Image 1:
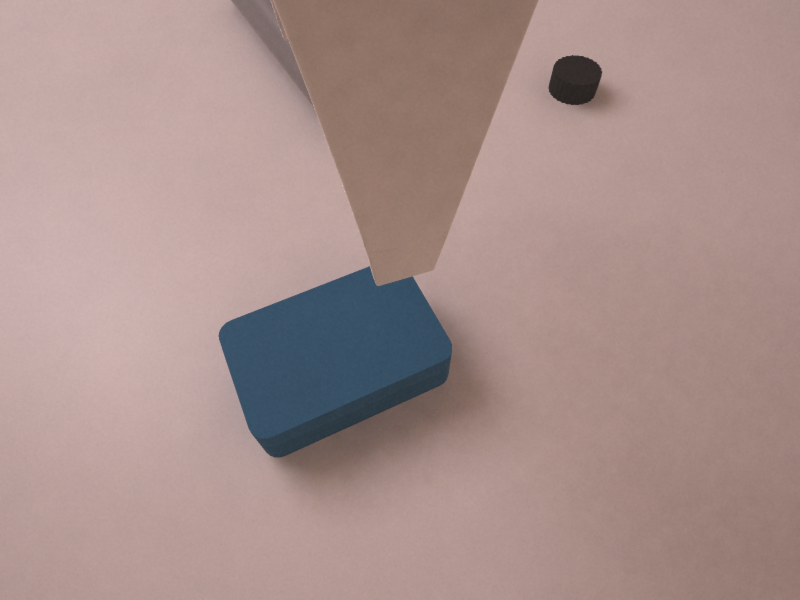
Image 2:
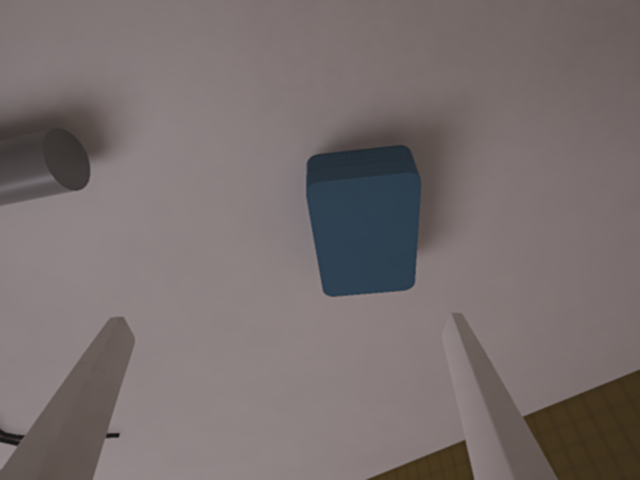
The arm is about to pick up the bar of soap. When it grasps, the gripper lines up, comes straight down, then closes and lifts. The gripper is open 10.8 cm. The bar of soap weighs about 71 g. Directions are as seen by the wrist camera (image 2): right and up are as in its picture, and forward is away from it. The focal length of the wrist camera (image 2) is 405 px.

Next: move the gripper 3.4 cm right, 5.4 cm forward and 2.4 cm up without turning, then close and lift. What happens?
The fingers miss it, and close on air.
